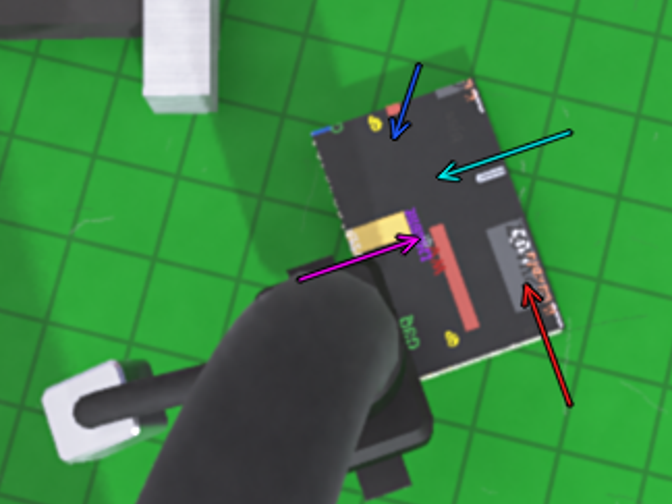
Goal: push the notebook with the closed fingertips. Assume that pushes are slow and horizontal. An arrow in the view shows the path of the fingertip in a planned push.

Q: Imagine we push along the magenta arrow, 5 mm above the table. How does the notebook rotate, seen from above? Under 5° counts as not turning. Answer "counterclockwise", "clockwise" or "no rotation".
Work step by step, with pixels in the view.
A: The push goes from [299, 279] to [416, 239].
In the view, it goes mostly right.
The center of mass is at [437, 231].
The push's line passes through the center of mass.
Pushing right, through the center of mass, slides it with almost no turn.
Answer: no rotation
